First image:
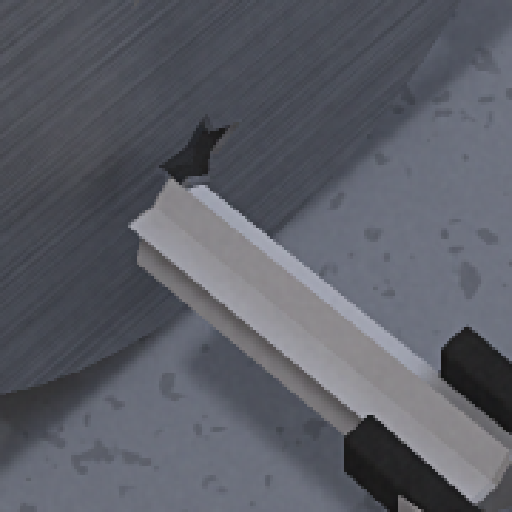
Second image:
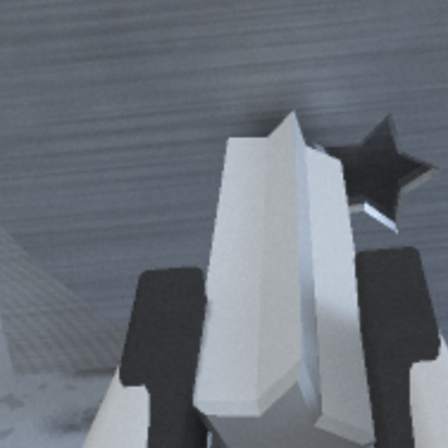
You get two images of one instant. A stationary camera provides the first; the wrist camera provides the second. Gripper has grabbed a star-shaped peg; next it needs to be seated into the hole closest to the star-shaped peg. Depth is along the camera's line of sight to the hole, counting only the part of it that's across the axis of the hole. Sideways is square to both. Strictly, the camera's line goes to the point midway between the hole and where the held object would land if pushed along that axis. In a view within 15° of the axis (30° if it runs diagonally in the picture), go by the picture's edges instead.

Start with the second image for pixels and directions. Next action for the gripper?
Tilt the star-shaped peg's rear end 3° away from the viewer, pivoting on its tip. Shift the star-shaped peg 16.1 mm to the right and 7.3 mm away from the viewer. Then slide it straight in.
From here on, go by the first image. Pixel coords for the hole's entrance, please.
(195,159)
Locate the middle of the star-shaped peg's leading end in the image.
(160,214)
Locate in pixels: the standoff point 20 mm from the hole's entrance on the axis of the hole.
(266,218)
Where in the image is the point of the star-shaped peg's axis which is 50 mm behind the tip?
(343,363)
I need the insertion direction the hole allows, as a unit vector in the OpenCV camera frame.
[-0.72, -0.53, 0.45]
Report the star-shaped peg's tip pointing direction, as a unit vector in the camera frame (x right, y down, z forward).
[-0.72, -0.49, 0.48]
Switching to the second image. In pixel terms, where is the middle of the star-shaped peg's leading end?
(280,164)
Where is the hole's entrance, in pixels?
(373,176)
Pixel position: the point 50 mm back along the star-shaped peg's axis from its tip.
(280,283)
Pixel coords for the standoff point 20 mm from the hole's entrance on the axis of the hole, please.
(382,220)
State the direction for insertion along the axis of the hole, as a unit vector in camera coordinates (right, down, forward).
[0.01, -0.41, 0.91]
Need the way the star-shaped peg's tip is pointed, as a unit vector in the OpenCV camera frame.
[0.01, -0.36, 0.93]
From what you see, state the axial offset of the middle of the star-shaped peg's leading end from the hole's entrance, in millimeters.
8.0 mm
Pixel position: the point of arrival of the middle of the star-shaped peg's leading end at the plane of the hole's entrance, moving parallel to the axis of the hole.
(280,148)
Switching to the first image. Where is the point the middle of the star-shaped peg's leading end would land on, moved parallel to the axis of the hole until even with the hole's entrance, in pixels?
(132,190)
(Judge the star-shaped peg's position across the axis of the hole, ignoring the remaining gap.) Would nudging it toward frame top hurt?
No
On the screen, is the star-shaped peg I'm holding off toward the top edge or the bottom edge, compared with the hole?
bottom
